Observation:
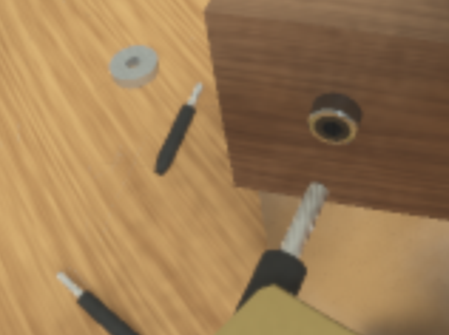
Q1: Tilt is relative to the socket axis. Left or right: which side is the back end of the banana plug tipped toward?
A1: Left

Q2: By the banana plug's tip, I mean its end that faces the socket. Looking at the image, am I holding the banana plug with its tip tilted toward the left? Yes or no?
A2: No

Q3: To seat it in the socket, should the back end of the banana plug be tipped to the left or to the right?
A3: right
